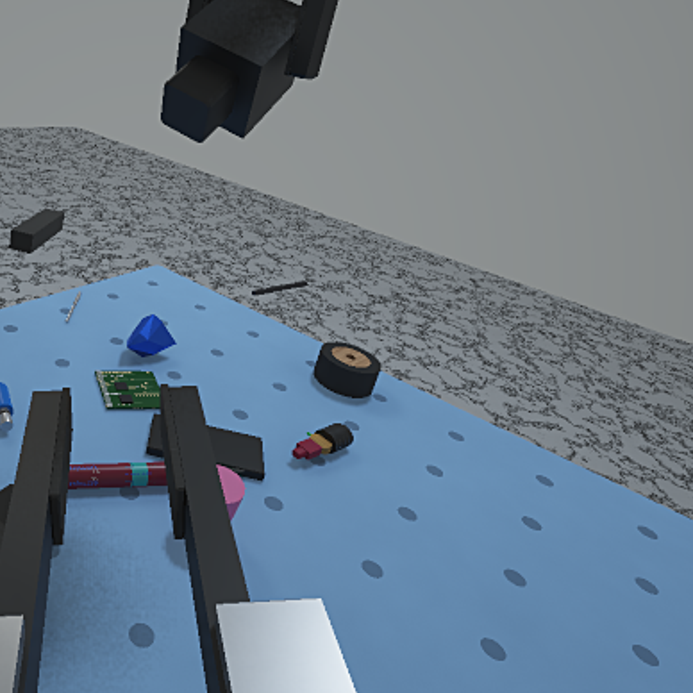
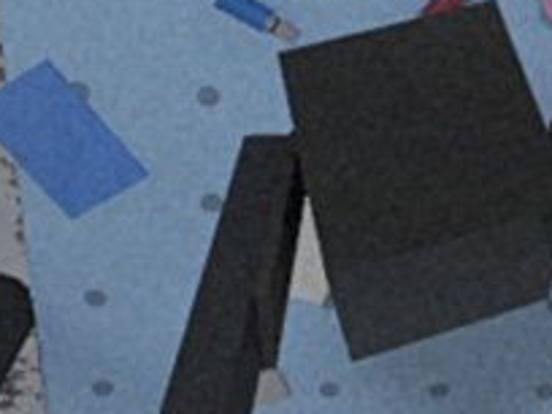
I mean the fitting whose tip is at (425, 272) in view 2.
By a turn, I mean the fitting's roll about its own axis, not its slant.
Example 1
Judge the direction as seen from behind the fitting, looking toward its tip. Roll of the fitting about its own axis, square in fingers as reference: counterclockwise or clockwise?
Counterclockwise
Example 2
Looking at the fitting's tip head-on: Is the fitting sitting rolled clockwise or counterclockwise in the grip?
Clockwise
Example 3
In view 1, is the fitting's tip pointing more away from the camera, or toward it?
Toward
